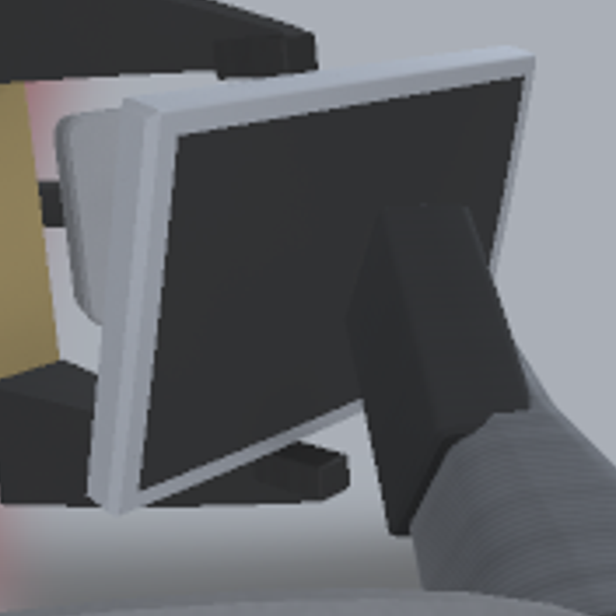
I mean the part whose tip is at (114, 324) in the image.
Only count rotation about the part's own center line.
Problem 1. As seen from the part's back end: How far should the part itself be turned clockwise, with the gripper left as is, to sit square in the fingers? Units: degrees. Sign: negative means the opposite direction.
15.8
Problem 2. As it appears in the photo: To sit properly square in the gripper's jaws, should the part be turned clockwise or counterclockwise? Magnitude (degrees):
15.8° counterclockwise
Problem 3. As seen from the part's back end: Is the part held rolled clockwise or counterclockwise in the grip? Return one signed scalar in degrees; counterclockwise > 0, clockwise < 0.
15.8
